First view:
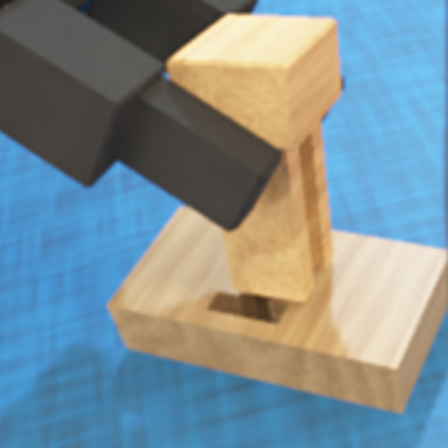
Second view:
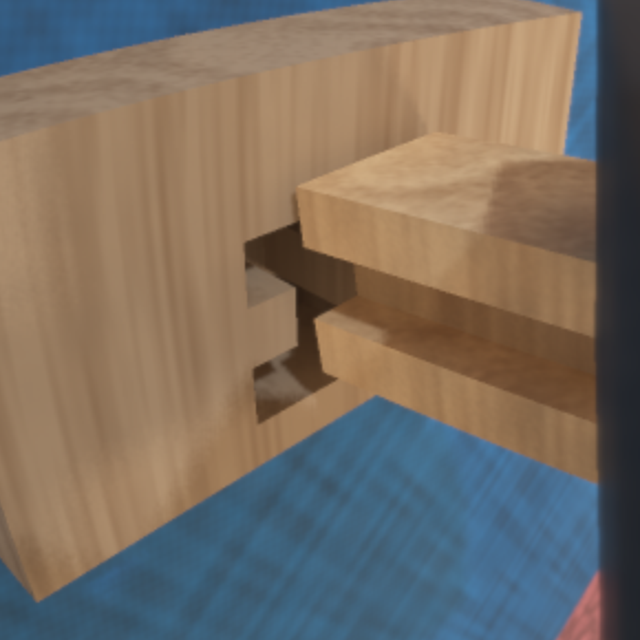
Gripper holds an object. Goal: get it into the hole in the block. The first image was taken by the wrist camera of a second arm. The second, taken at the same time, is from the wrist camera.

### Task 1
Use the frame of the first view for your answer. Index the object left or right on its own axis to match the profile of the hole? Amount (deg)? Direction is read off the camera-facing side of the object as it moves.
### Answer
left, 3°
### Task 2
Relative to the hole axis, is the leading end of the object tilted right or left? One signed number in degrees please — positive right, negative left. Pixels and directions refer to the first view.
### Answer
-4
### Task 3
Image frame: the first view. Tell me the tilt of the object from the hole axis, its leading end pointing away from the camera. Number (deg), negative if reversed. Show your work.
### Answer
Leading end at (284, 275)
50 mm back along its center line: (265, 135)
If it were straight, that would be at (255, 146)
The difference has a component of 9.7 px farther from the camera
At about 1.93 px/mm, that's 9.7 / 1.93 = 5.0 mm
Its tail end leans asin(5.0 / 50) = 6° that way, so its leading end points closer to the camera
So: -6
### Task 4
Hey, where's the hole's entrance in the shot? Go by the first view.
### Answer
(258, 288)
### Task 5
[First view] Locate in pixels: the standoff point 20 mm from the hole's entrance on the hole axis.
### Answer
(246, 241)
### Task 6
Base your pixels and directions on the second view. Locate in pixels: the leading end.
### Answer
(372, 246)
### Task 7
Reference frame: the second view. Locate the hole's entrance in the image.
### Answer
(326, 302)
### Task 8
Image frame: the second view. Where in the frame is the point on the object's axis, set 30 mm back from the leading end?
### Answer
(569, 303)
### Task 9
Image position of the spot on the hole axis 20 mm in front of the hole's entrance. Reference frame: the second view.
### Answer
(445, 363)
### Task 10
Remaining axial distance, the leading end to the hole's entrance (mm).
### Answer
1.6 mm
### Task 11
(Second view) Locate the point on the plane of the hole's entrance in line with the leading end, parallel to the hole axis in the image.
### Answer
(364, 242)
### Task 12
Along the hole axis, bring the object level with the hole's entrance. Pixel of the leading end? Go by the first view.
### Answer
(285, 279)
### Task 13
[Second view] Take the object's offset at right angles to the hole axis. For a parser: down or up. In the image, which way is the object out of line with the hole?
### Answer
up
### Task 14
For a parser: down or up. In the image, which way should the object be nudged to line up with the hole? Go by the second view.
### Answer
down
